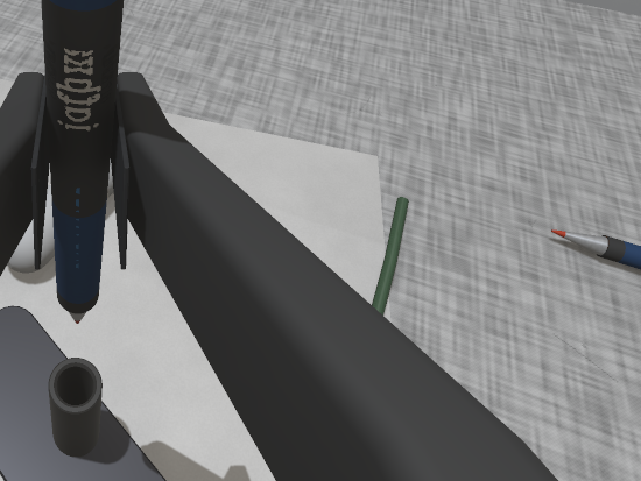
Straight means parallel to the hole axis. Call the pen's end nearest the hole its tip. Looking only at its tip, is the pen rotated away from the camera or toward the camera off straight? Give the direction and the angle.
Away from the camera, 6°

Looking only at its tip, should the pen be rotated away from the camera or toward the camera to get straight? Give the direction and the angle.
Toward the camera, 6°

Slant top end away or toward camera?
away

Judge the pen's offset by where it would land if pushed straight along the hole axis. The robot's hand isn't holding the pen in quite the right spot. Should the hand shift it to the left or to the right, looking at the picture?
It should shift it to the left.
